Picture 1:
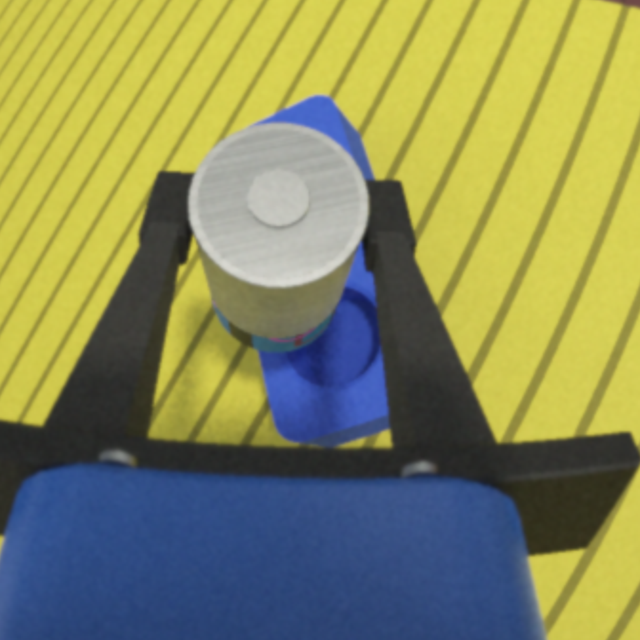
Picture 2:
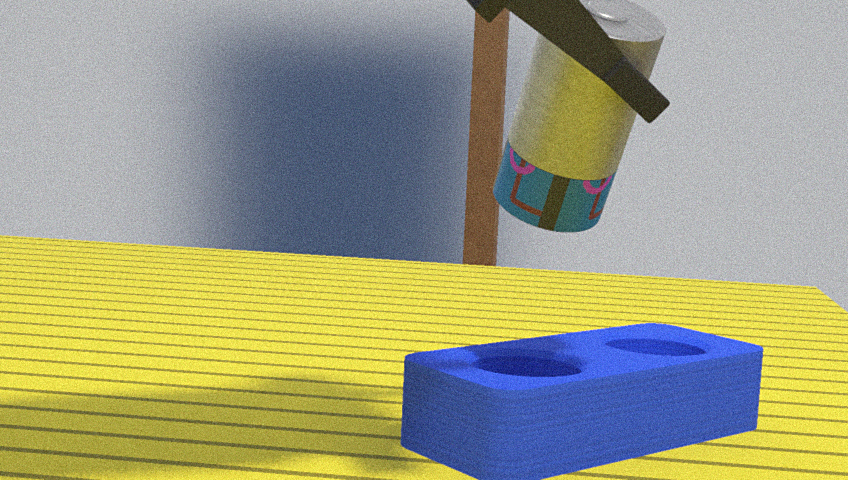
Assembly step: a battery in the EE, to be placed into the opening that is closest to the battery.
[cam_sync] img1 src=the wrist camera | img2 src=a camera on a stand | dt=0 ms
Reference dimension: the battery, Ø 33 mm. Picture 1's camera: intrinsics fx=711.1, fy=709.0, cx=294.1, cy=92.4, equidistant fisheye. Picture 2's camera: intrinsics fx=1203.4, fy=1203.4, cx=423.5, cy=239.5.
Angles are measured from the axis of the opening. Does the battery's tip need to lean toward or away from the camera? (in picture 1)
It needs to lean toward the camera.
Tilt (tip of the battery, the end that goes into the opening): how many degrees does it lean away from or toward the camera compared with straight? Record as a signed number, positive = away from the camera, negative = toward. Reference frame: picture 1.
24°
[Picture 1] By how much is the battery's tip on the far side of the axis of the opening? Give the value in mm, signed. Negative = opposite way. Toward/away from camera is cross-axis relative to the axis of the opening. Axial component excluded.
-4
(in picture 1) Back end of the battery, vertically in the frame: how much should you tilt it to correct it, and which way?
14°, down
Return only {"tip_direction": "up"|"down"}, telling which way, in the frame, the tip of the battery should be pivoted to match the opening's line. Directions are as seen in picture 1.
{"tip_direction": "up"}
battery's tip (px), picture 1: (275, 291)
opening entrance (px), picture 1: (329, 334)
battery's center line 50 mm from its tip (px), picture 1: (277, 222)
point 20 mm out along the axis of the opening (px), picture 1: (304, 321)
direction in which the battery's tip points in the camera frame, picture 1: [-0.04, 0.53, 0.85]
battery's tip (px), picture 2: (546, 202)
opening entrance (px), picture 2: (526, 361)
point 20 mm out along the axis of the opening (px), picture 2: (529, 297)
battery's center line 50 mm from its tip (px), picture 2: (595, 49)
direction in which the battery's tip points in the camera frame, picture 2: [-0.22, 0.82, 0.53]
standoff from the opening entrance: 50 mm
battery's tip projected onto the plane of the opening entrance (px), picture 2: (536, 365)
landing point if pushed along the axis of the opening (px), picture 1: (344, 330)
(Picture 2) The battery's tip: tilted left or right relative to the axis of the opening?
left
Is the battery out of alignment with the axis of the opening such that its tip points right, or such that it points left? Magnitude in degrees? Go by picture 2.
left, 13°
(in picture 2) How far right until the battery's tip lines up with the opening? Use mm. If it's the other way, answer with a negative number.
-3
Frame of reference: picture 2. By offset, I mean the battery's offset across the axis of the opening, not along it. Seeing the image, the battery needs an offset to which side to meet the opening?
The left
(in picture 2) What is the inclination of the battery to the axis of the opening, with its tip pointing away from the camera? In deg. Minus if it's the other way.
24
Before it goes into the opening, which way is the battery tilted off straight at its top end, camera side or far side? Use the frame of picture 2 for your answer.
Camera side
